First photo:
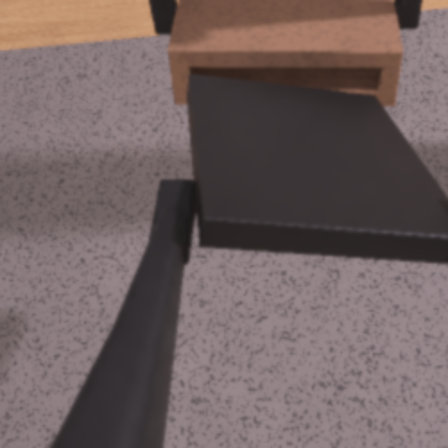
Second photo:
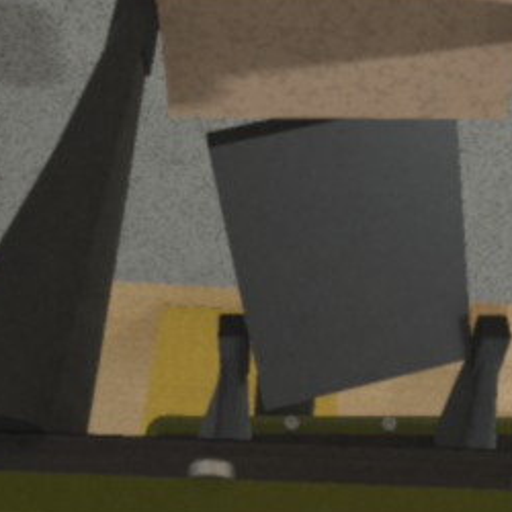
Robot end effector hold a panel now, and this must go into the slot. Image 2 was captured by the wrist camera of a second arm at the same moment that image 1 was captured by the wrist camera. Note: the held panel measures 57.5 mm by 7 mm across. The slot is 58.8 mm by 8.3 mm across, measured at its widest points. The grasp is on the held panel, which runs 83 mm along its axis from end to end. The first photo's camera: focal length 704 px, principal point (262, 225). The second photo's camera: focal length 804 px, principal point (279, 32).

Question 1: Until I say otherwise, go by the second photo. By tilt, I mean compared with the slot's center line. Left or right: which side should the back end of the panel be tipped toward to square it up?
Left
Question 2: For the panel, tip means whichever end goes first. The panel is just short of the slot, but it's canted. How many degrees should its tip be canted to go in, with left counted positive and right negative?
-10.3°
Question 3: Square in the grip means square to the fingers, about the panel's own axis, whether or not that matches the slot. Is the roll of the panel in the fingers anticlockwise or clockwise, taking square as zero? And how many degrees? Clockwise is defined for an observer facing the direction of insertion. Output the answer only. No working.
9.6 degrees clockwise
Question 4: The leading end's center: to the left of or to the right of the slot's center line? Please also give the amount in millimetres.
0.7 mm left
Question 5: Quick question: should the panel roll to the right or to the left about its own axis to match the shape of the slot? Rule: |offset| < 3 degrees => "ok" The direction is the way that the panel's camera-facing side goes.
Left
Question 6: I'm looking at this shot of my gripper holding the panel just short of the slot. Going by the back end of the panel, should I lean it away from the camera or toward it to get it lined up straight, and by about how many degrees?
Away from the camera, 13.6°
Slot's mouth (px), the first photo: (284, 79)
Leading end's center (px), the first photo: (282, 95)
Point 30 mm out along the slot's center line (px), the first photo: (283, 141)
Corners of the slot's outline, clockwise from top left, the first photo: (189, 67), (380, 68), (378, 91), (191, 90)
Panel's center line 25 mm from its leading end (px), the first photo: (295, 128)
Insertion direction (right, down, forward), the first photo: [0.03, -0.72, 0.69]
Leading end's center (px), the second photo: (329, 112)
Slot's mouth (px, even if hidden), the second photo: (334, 86)
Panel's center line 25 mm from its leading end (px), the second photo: (342, 201)
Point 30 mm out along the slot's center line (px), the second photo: (328, 175)
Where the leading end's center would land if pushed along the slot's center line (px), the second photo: (331, 86)
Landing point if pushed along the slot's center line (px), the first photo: (282, 79)
